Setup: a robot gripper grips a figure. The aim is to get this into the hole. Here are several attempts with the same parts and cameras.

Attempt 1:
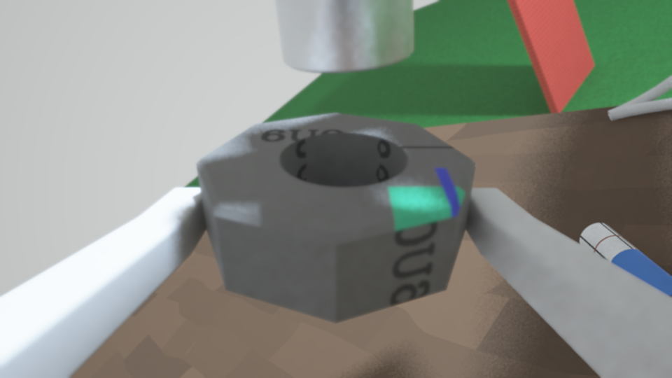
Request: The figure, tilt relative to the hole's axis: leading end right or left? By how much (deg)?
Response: Right, 4.9 degrees

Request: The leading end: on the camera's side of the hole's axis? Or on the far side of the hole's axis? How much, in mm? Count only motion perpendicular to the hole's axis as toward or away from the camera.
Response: Camera's side, 2.7 mm

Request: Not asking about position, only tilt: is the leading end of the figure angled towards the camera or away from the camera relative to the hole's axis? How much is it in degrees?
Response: Away, 0.7 degrees

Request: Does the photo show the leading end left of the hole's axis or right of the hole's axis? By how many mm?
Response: Right, 0.7 mm
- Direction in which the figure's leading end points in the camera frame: [0.09, 0.87, 0.49]

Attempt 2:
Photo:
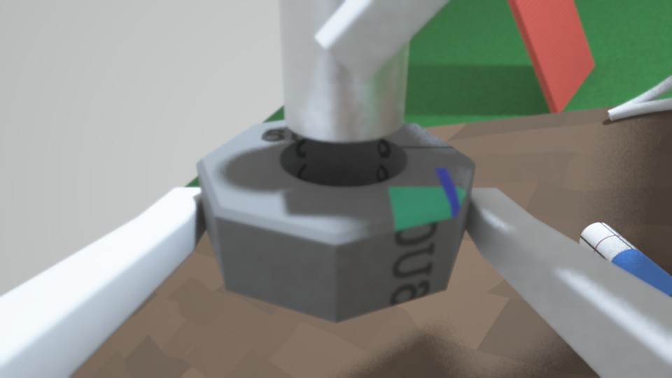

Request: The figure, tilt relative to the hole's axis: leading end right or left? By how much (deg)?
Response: 0.0 degrees

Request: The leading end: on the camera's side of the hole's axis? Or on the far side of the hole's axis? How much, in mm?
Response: 0.0 mm

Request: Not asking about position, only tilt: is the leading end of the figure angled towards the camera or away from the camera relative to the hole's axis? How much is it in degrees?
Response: 0.0 degrees

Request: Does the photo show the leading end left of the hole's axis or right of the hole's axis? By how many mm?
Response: 0.0 mm
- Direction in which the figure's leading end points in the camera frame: [0.00, 0.88, 0.48]

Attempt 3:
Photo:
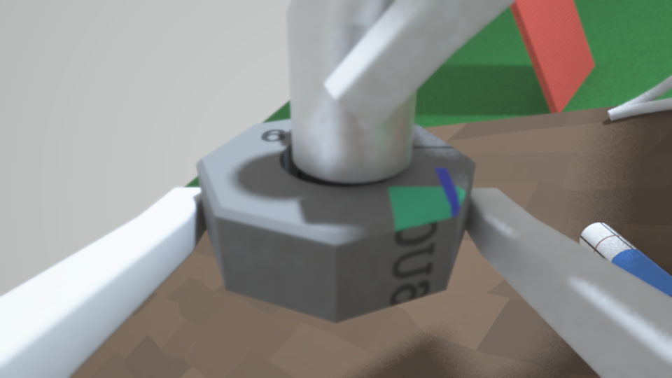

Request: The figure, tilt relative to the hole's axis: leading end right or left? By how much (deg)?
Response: 0.0 degrees

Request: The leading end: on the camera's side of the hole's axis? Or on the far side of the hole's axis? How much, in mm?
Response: Camera's side, 3.2 mm

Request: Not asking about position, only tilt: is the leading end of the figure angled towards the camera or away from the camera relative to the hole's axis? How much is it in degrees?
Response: 0.0 degrees

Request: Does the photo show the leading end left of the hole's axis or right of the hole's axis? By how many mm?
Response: Right, 1.7 mm
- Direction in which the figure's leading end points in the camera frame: [0.00, 0.88, 0.48]

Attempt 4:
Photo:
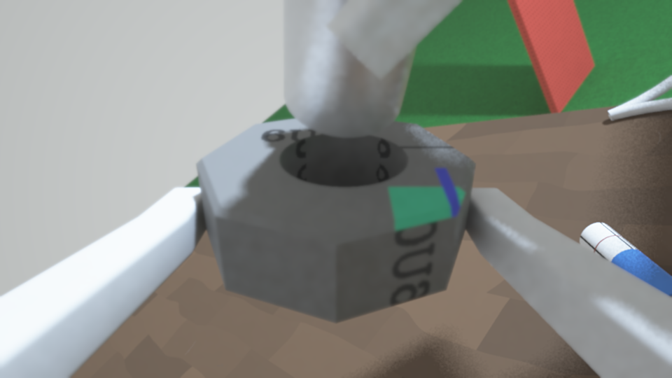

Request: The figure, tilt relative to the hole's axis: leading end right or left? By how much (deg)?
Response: Left, 5.1 degrees

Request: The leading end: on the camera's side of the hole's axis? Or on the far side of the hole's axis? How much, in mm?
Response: Far side, 2.5 mm

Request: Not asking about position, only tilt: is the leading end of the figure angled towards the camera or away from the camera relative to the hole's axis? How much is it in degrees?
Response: Away, 23.5 degrees

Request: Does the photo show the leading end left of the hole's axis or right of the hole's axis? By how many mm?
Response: Left, 0.3 mm
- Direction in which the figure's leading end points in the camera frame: [-0.08, 0.61, 0.79]

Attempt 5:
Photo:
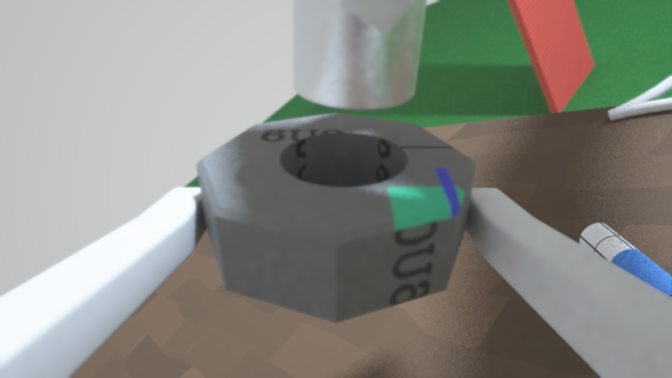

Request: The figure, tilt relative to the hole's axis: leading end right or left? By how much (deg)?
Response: Left, 2.5 degrees

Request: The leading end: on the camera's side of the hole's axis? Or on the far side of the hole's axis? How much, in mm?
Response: Far side, 0.4 mm

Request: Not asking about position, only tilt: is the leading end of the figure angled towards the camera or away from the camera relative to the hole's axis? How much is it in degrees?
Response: Away, 2.2 degrees

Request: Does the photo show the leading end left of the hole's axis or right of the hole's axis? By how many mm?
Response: Right, 1.9 mm
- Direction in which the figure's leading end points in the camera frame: [-0.04, 0.86, 0.51]

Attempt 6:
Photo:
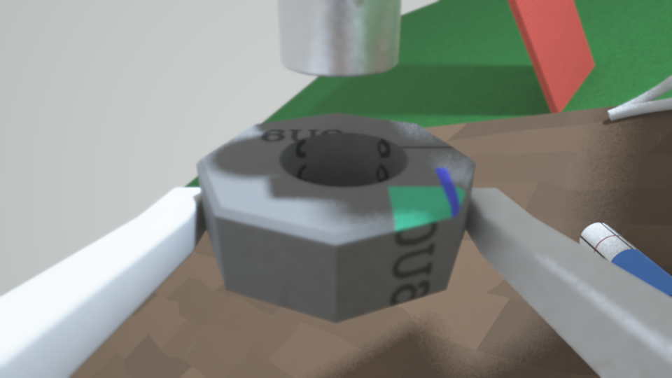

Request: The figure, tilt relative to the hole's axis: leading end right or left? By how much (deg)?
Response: 0.0 degrees

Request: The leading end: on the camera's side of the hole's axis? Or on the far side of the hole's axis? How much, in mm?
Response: Far side, 7.0 mm

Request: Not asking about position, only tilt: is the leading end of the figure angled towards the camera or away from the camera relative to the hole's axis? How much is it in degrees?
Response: 0.0 degrees

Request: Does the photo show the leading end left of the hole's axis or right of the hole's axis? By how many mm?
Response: Left, 1.1 mm
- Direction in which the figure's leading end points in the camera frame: [0.00, 0.88, 0.48]

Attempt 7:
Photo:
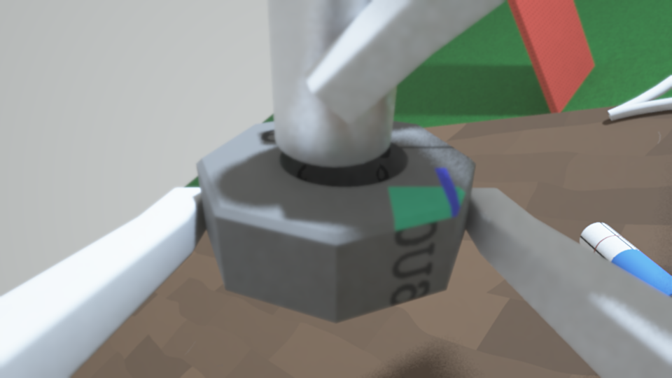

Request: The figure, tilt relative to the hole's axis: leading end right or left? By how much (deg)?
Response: Left, 1.5 degrees

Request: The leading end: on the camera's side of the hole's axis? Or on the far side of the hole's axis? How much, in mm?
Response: Far side, 0.3 mm

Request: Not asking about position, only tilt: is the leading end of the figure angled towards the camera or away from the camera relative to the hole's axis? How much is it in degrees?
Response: Away, 6.8 degrees

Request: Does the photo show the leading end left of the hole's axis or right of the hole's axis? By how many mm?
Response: Left, 2.3 mm
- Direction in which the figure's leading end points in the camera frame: [-0.02, 0.81, 0.58]

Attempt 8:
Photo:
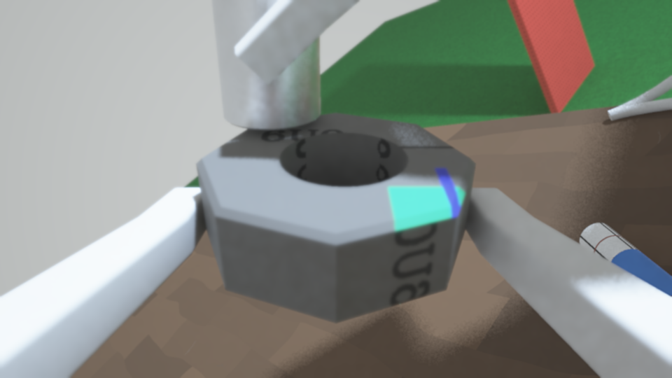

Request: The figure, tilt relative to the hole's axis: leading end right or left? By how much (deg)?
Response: Left, 0.4 degrees

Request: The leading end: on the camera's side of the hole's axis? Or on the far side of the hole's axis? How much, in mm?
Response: Far side, 23.6 mm

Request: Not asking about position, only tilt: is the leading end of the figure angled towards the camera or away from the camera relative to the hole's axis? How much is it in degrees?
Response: Towards, 2.3 degrees

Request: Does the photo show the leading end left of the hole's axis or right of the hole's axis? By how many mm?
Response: Left, 16.5 mm
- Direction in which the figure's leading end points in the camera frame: [0.00, 0.90, 0.44]
